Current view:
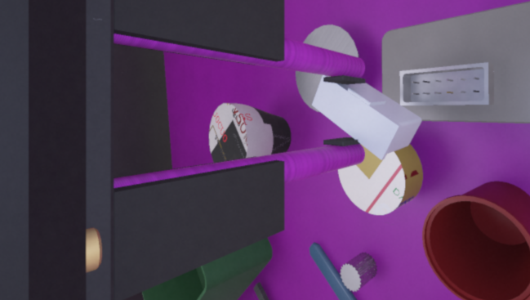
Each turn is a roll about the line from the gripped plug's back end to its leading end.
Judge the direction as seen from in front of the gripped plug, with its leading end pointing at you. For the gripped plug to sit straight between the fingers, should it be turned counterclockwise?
No
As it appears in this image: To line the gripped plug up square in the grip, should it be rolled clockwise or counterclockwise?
Counterclockwise
